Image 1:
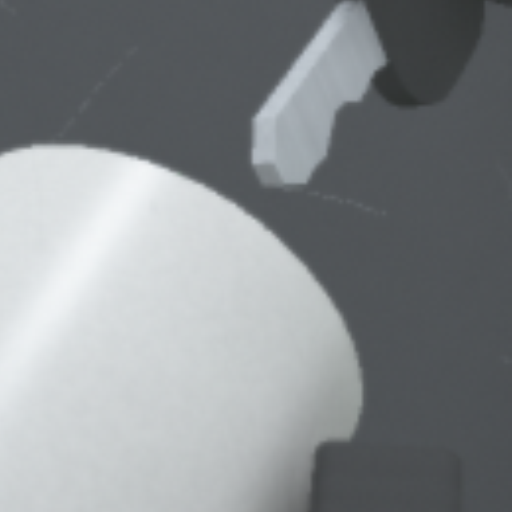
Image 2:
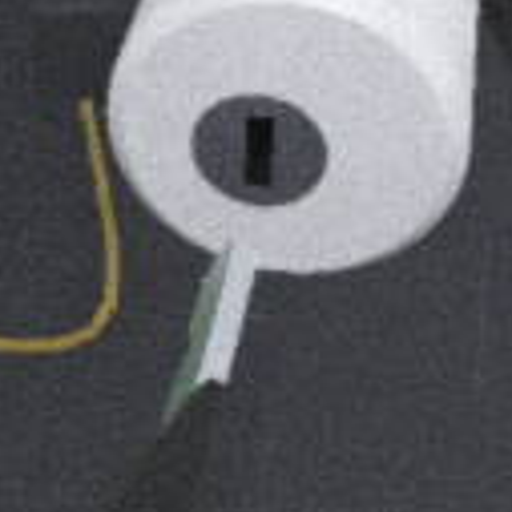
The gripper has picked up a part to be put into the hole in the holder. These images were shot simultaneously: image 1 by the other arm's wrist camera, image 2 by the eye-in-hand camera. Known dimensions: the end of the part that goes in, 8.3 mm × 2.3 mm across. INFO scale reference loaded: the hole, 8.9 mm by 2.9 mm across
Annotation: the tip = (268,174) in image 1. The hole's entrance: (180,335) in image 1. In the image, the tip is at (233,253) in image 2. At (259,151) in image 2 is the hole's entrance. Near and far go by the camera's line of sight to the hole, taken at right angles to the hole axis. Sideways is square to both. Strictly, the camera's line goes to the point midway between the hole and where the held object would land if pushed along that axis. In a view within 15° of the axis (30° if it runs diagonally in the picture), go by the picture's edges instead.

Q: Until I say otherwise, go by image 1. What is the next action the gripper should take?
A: Swing the part's rear end 2° left, pivoting on its tip. Roll it 27° counterclockwise, as seen from its rear end. Shift the part 1.0 mm right and 2.2 mm to the far side. Then guide it straight in.
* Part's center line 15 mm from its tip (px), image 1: (331,83)
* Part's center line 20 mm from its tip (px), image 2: (191,404)
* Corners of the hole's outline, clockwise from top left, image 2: (245,114), (274,117), (272,187), (244,184)
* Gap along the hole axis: 19.4 mm
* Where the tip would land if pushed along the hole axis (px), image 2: (261,132)
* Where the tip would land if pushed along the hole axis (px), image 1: (179,315)
